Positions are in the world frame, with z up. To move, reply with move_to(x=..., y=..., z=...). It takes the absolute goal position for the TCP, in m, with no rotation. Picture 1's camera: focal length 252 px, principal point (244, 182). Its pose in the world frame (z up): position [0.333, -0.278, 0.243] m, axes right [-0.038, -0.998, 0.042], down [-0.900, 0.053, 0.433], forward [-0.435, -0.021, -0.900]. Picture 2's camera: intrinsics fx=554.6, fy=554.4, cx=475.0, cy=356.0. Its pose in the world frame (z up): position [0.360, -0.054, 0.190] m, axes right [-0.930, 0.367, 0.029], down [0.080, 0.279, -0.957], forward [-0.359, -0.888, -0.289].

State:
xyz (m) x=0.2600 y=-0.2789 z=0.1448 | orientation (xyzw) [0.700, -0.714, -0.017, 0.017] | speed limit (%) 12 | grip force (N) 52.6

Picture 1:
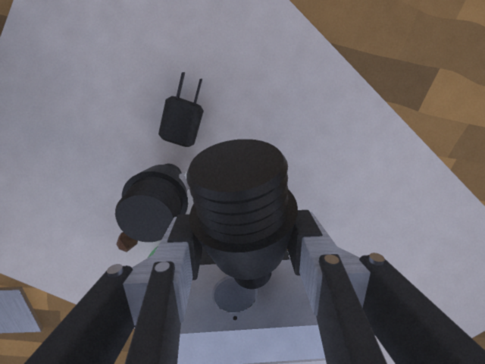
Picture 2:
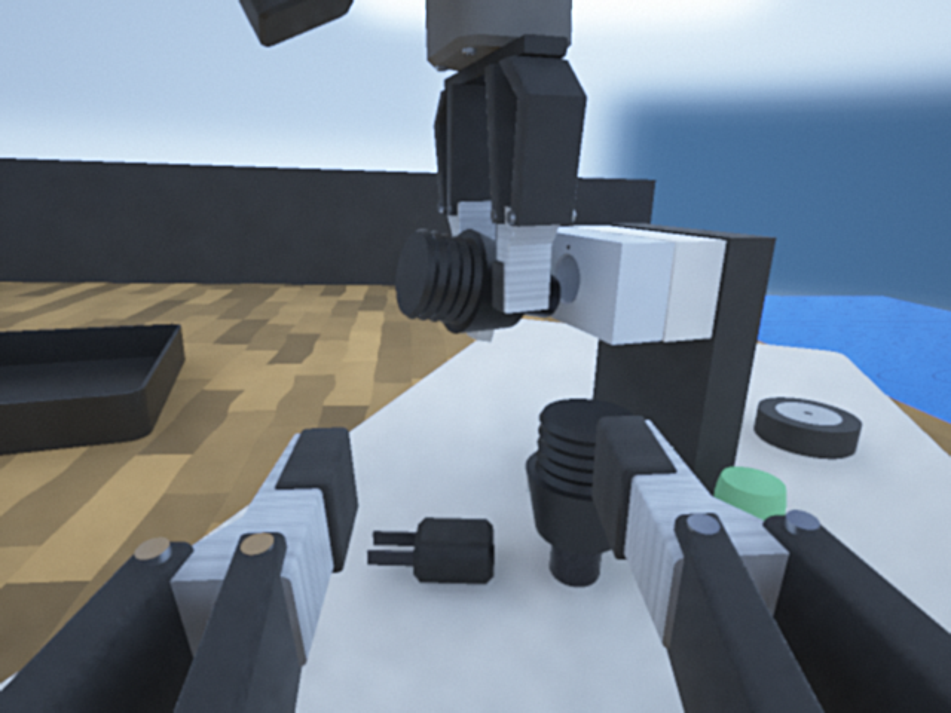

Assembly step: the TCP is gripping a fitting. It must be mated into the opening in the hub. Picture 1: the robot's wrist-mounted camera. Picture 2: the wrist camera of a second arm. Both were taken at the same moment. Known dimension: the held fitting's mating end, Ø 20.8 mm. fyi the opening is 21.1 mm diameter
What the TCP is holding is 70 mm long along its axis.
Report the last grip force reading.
52.6 N

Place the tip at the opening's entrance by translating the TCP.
move_to(x=0.2567, y=-0.2692, z=0.1545)
